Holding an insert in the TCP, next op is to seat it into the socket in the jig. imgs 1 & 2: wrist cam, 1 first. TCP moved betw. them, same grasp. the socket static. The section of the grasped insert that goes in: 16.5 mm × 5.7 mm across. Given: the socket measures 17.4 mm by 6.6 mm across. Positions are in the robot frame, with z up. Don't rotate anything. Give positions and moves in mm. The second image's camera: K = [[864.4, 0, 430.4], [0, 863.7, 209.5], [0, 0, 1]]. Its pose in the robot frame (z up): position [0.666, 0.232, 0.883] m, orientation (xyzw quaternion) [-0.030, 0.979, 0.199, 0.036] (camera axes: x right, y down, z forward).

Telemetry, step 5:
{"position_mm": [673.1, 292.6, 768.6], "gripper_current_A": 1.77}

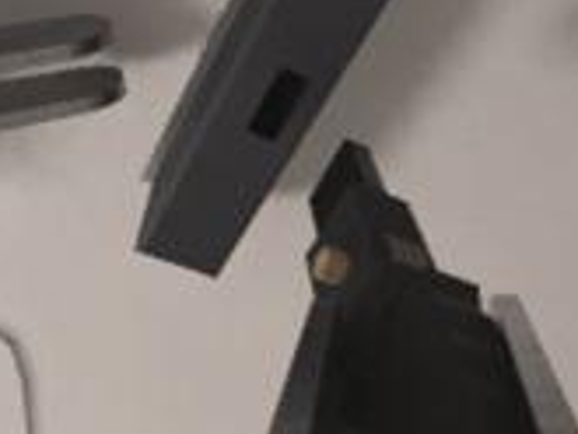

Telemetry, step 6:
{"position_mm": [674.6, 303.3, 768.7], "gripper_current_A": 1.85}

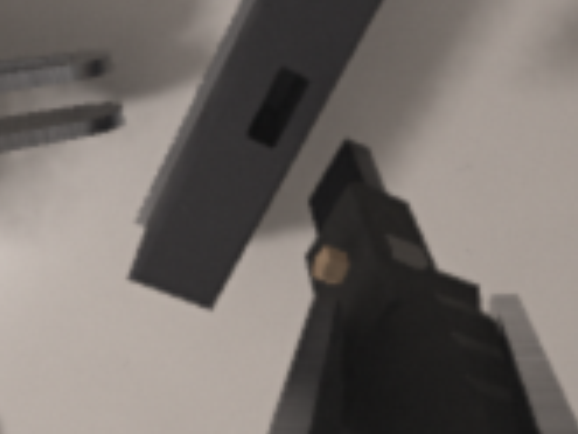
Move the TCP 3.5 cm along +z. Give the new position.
[674.6, 303.3, 803.7]
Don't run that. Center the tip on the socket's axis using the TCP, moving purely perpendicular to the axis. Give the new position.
[686.2, 292.6, 772.2]
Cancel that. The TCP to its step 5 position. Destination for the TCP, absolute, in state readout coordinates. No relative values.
[673.1, 292.6, 768.6]
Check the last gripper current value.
1.85 A
